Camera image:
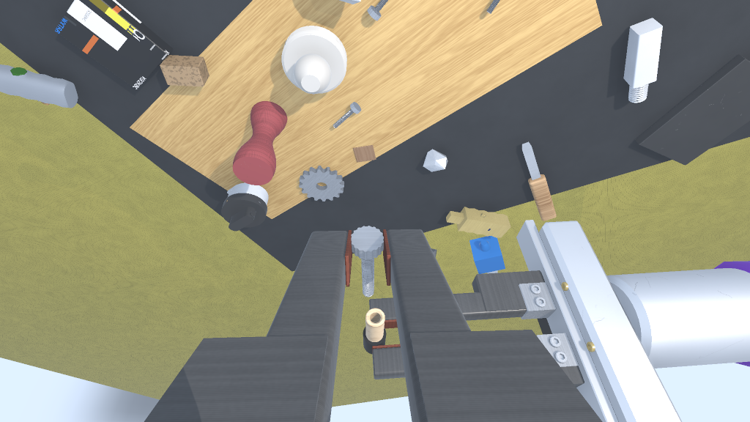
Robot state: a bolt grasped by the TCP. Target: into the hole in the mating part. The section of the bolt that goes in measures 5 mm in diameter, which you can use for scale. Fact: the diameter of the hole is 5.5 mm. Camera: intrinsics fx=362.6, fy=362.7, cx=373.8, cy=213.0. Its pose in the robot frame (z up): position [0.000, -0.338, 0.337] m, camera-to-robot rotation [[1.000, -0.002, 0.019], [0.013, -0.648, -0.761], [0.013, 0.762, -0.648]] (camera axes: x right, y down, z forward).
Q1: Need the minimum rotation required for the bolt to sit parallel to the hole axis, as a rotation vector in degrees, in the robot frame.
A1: [6, 0, -1]

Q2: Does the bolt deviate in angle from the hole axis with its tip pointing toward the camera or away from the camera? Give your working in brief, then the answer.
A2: If it were straight, the bolt would be seen about 26° from end-on
It's seen about 31° from end-on
Its tail end leans 31 - 26 = 5° away from the camera, so its tip points toward the camera
So: toward

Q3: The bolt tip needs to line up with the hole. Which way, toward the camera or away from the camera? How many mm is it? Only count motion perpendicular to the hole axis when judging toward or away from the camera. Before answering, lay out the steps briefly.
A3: Tip at [368, 292], hole at [375, 316]
Gap along the axis ≈ 30.6 mm
Pushed straight in, it lands at [368, 319]
Its miss has a component of 3.1 px toward the camera
Scale that way ≈ 1.96 px/mm
Offset = 3.1 / 1.96 = 1.6 mm
So: away, 1.6 mm

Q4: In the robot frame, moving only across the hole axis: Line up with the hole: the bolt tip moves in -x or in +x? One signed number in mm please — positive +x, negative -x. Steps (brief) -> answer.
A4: Move right ≈ 3.4 mm, along [1.00, 0.00, 0.03]
Move away from the camera ≈ 1.6 mm, along [0.03, 0.04, -1.00]
x: 3.4 × 1.0 + 1.6 × 0.03 = 3.4 mm
So: 3.4

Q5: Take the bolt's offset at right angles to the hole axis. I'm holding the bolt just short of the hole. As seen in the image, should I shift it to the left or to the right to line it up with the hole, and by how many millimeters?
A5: To the right, 3.4 mm

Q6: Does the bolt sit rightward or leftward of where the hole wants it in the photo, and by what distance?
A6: Leftward, 3.4 mm

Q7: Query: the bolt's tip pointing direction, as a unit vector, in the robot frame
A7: [0.01, -1.00, 0.06]

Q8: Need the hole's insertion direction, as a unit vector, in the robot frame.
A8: [0.00, -1.00, -0.04]

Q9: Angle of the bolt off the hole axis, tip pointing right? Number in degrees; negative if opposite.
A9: 1
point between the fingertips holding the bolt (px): [367, 242]
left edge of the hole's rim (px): [369, 316]
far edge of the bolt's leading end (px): [368, 287]
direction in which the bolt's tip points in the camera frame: [0.00, 0.69, 0.72]
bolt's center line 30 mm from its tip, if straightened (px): [368, 255]
